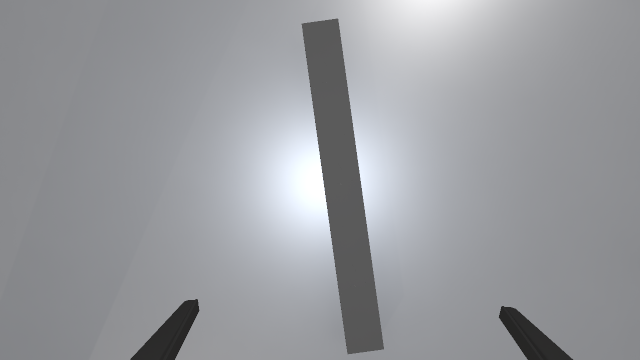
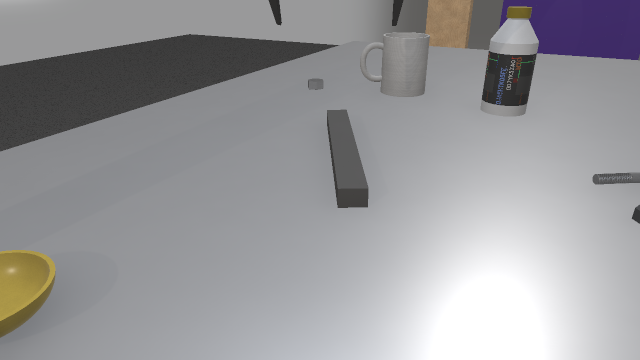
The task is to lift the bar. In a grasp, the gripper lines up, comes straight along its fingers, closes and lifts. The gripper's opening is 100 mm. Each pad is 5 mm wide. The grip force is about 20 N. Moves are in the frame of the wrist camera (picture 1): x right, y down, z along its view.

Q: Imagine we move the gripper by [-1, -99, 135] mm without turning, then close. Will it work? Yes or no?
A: Yes

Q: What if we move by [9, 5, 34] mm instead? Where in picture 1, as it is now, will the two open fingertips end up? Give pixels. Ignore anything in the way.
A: [249, 287] and [478, 292]
